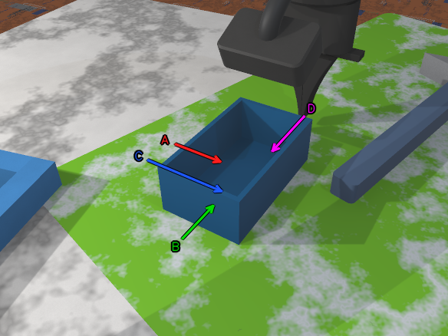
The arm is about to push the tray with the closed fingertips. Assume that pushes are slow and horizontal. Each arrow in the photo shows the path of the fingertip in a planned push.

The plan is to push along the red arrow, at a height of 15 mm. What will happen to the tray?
It slides along with almost no turn.

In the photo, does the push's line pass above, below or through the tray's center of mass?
Through it

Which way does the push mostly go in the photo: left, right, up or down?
right
